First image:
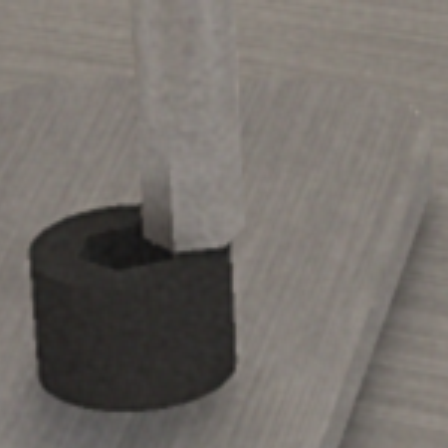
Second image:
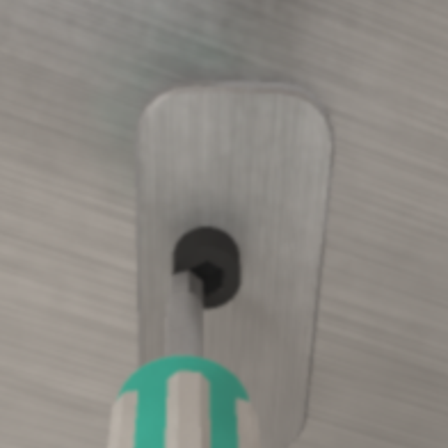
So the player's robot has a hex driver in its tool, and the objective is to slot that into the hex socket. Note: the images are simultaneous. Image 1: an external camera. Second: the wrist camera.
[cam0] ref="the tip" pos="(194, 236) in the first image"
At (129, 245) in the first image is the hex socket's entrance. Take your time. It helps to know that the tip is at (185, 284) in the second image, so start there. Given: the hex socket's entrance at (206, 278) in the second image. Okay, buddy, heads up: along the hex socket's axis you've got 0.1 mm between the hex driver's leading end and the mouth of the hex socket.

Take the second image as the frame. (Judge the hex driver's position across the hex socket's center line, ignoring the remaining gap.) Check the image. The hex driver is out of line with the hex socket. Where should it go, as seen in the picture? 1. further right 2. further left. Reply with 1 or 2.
1

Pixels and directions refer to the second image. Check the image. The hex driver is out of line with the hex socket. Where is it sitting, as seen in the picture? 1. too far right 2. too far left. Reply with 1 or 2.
2

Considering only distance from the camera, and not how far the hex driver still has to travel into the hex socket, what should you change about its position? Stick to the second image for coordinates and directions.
Move it closer to the camera

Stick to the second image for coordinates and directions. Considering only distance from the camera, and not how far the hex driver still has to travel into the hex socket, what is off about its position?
It is too far from the camera

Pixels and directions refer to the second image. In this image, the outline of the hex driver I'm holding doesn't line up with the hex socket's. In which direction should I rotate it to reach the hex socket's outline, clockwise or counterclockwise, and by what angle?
Counterclockwise, 12°.
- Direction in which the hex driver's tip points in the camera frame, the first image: [0.10, 0.85, 0.52]
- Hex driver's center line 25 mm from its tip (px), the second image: (184, 346)
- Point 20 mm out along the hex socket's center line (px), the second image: (207, 326)
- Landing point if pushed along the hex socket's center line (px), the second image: (185, 284)
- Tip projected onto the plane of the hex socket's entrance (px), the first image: (194, 238)

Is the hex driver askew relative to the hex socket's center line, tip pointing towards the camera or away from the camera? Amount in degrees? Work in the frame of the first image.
0°

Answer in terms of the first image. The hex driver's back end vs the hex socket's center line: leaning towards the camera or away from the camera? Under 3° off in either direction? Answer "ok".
ok
